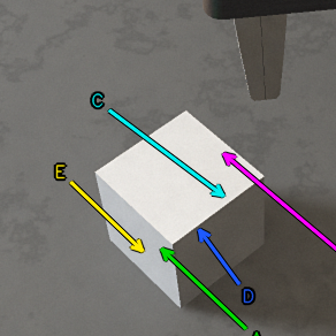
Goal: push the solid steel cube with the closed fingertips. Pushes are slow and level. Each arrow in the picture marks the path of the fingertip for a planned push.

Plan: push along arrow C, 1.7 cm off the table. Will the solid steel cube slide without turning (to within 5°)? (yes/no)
no

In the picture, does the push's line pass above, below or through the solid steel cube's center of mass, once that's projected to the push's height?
Above it

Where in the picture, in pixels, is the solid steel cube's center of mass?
(183, 209)

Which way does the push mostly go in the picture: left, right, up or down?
right
